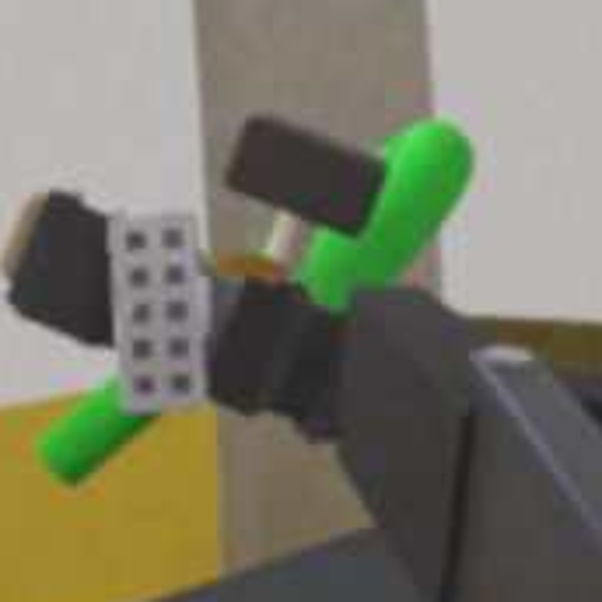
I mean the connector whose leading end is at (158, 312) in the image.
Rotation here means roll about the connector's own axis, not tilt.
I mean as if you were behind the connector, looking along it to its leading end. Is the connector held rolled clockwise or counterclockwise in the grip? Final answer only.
clockwise
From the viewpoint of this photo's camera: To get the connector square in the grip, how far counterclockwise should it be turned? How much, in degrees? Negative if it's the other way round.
-26
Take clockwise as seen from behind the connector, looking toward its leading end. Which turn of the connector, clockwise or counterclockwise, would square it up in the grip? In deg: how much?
counterclockwise, 26°
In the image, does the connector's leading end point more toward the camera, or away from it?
toward
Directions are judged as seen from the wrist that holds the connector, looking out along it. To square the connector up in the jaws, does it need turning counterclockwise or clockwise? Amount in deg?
counterclockwise, 26°
